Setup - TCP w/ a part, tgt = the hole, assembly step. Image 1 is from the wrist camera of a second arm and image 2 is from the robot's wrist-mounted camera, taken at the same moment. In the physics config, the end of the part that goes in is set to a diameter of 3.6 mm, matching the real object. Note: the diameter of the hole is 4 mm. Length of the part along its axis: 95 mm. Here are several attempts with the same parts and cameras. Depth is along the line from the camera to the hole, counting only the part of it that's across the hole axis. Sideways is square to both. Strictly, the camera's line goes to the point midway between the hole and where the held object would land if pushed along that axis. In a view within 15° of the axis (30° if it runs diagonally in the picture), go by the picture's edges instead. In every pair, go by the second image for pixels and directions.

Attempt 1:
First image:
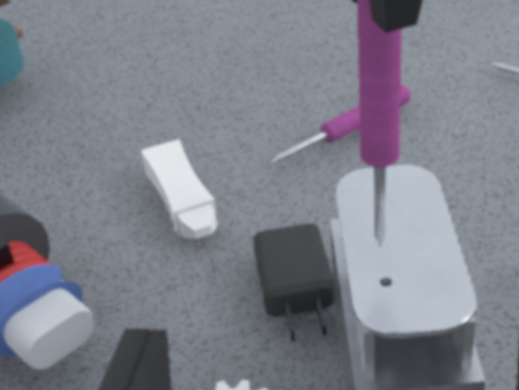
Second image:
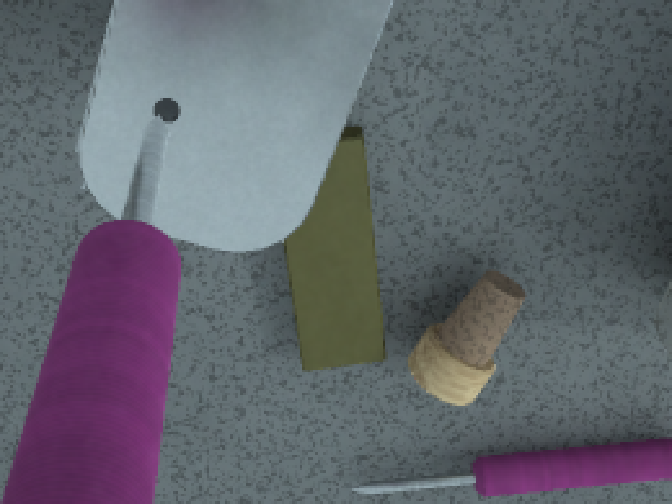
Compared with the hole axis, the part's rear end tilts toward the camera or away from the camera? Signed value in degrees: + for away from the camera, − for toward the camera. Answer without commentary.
+3
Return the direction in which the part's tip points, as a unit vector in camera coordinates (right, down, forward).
[-0.01, -0.50, 0.87]
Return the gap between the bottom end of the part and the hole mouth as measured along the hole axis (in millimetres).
11.8 mm

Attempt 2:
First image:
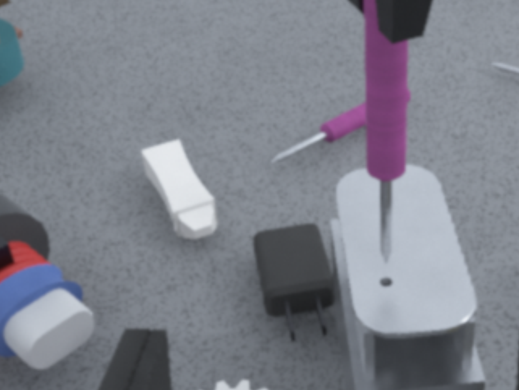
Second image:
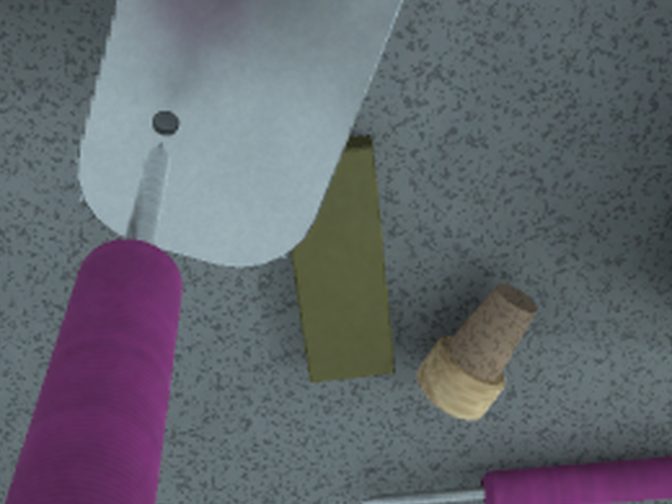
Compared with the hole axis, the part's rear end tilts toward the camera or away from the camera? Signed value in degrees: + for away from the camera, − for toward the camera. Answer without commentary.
0
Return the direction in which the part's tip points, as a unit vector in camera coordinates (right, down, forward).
[0.00, -0.46, 0.89]
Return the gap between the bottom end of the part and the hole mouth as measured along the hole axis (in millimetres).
8.0 mm

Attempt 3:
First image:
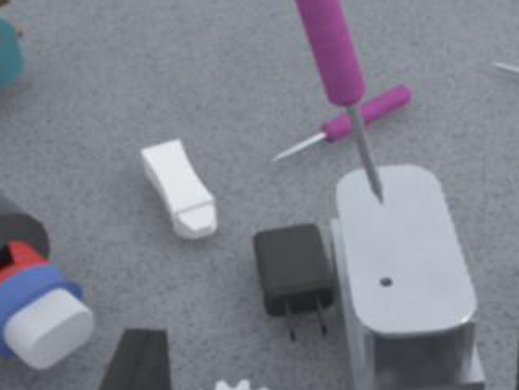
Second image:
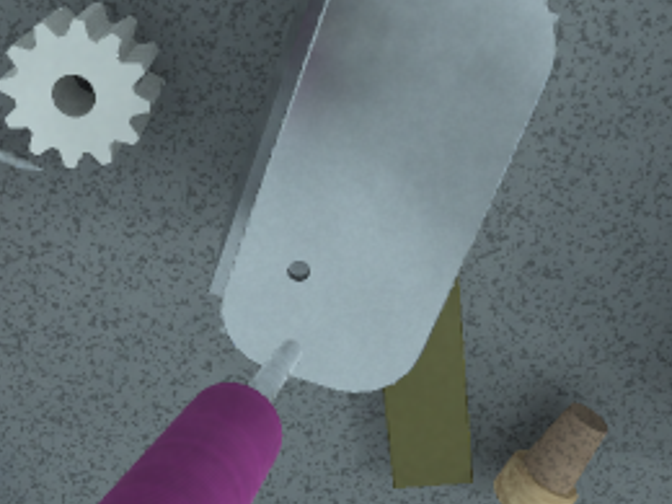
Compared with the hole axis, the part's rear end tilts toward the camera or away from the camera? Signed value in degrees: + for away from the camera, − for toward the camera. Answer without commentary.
-14
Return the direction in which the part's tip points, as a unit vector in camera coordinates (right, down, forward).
[0.22, -0.13, 0.97]
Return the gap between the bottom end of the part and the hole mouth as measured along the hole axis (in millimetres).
29.5 mm

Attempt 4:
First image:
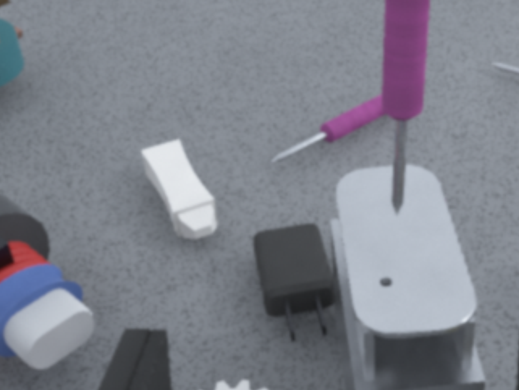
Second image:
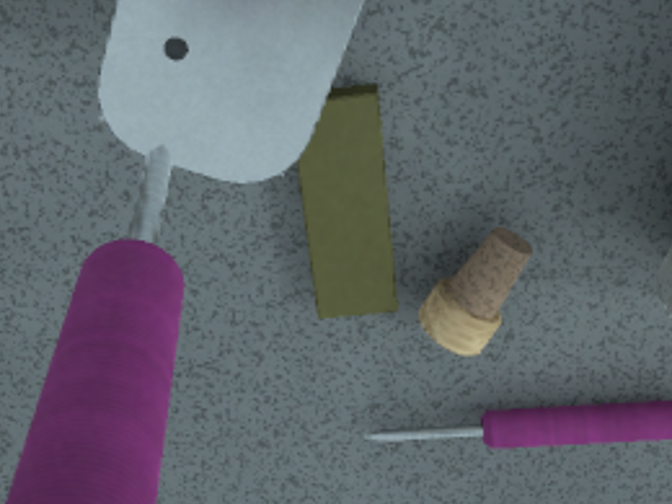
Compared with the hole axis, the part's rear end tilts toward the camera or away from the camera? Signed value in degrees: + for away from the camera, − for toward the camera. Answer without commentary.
-2
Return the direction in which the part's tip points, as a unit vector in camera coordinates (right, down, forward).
[0.00, -0.46, 0.89]
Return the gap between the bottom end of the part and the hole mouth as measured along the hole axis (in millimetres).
29.8 mm
